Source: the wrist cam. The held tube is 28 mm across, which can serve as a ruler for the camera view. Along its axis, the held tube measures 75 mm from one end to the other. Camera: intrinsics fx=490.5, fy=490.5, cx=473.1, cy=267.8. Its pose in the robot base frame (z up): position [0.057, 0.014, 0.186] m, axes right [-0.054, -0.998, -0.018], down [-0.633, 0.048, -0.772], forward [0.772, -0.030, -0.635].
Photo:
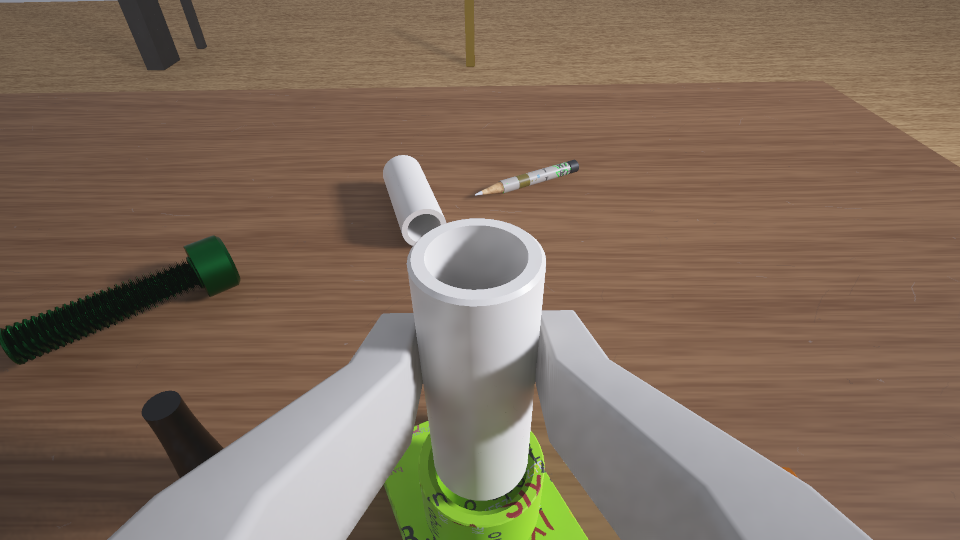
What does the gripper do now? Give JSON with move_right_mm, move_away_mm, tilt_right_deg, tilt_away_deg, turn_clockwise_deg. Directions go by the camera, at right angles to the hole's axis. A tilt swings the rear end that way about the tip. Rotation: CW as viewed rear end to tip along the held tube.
{"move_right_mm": 0.1, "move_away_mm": 0.0, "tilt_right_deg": 0, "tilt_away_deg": 0, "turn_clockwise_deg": 0}
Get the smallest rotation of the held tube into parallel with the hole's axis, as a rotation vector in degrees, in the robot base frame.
[0, 0, 0]
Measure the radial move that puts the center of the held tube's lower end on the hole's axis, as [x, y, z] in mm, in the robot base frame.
[0.0, -0.1, 0.0]
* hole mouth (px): [481, 461]
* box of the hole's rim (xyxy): [434, 420, 527, 507]
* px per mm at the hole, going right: 3.3
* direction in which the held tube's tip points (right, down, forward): [0.02, 0.77, 0.64]
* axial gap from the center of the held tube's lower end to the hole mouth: 4.2 mm
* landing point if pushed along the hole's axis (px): [480, 461]
